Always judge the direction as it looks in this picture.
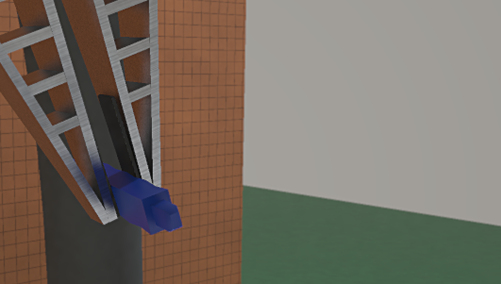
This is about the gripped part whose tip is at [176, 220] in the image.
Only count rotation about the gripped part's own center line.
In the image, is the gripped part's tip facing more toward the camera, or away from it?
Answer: Toward
